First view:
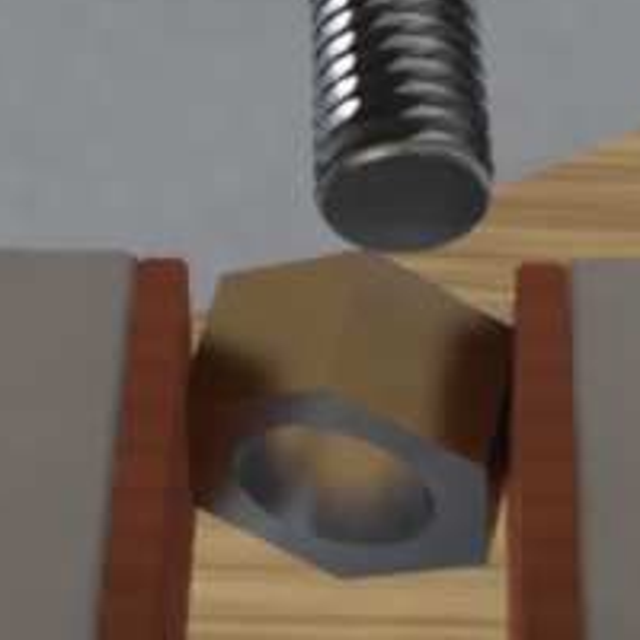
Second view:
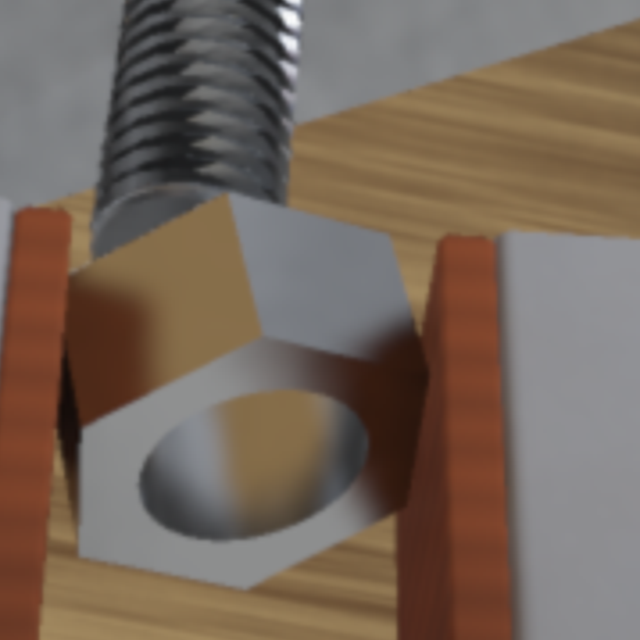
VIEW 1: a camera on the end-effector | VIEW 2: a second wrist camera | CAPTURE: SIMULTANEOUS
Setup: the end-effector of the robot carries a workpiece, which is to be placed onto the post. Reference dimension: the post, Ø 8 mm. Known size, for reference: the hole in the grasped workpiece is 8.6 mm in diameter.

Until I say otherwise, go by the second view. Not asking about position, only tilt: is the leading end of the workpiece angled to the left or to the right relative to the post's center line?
left
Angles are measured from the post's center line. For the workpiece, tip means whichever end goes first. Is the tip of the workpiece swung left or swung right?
It's swung left.
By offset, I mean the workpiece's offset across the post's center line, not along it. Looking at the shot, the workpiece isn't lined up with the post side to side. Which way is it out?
Right
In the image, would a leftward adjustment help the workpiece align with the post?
Yes
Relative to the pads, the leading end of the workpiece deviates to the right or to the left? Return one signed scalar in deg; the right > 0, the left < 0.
-13
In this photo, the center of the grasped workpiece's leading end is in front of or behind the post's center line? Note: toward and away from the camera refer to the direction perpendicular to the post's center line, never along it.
in front
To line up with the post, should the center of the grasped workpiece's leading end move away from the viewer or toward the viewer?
away
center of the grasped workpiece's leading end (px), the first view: (373,344)
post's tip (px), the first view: (405,204)
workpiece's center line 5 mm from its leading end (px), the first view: (344,448)
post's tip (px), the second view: (184,258)
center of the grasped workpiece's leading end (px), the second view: (218,315)
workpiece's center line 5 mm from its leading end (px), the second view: (244,425)
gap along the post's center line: 5.0 mm
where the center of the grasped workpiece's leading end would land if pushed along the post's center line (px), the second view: (229,212)
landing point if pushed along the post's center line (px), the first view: (369,245)
